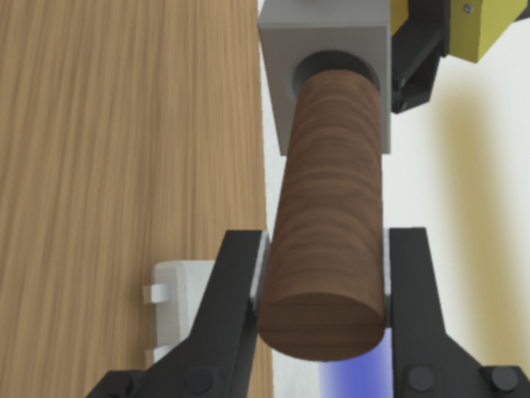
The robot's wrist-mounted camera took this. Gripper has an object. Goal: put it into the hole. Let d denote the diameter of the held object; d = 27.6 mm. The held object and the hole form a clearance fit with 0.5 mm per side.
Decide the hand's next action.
Move the object 3 mm to the left and 1 mm further from the camera. Then slide it straight in.
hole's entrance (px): (332, 89)
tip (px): (339, 105)
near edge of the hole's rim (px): (335, 53)
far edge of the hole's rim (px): (330, 121)
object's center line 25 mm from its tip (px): (334, 156)
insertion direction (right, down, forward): [0.00, -0.64, 0.77]
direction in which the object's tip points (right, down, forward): [0.00, -0.64, 0.77]
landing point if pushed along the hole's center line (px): (340, 88)
